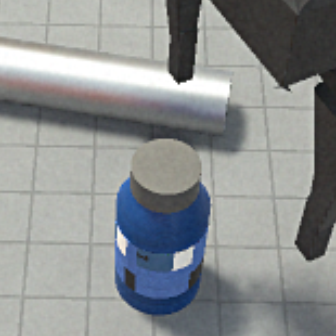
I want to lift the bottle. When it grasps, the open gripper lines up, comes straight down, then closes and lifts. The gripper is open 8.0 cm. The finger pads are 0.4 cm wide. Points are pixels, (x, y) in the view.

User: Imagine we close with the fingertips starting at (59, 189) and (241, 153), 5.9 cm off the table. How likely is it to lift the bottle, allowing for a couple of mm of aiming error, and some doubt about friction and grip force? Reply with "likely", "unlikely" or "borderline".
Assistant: unlikely
